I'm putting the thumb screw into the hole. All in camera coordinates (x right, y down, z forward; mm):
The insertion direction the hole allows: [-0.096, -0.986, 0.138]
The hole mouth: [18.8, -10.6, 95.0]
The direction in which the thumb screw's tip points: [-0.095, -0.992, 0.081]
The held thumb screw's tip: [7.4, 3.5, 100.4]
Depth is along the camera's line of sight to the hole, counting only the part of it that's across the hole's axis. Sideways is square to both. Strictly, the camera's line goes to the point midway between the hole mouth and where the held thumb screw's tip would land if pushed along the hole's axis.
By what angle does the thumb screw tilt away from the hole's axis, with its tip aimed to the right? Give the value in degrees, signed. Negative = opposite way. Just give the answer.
1
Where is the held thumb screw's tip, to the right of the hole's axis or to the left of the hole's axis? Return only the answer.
Left
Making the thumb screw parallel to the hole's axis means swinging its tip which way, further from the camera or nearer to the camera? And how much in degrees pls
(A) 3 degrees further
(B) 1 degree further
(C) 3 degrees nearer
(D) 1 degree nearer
A
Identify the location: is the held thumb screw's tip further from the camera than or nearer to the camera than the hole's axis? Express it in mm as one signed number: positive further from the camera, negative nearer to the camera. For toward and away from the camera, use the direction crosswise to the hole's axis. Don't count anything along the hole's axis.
5.4
